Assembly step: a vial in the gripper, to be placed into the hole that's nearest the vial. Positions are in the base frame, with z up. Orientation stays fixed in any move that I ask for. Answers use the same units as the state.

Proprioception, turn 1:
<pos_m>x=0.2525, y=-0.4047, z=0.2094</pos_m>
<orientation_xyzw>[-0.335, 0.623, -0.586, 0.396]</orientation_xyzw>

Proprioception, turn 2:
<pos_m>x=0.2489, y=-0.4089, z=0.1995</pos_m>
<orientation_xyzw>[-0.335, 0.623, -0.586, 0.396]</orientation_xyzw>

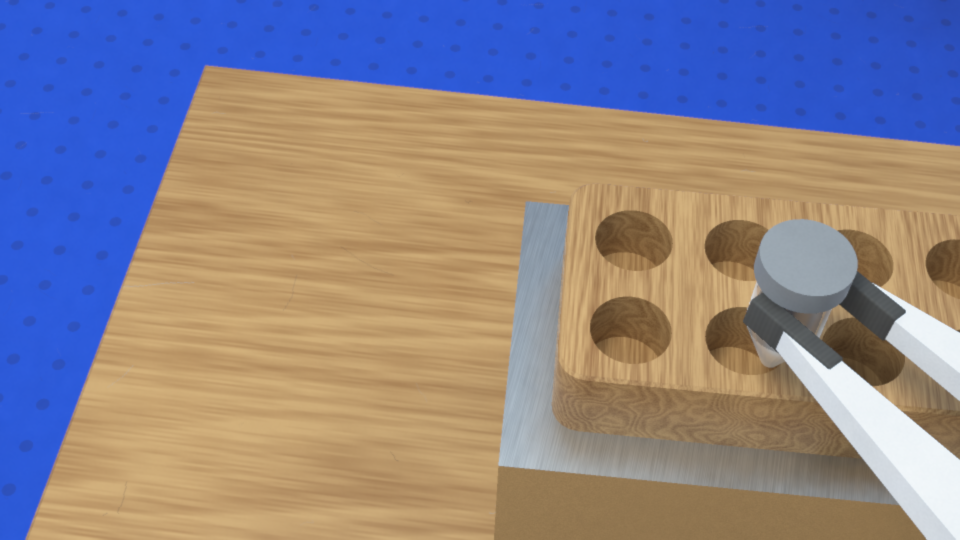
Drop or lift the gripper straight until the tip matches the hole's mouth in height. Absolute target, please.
x=0.2489, y=-0.4089, z=0.1981

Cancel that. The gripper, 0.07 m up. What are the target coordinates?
x=0.2489, y=-0.4089, z=0.2695

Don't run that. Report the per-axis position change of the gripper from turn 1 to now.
x=-0.0036, y=-0.0042, z=-0.0099

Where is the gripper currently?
x=0.2489, y=-0.4089, z=0.1995
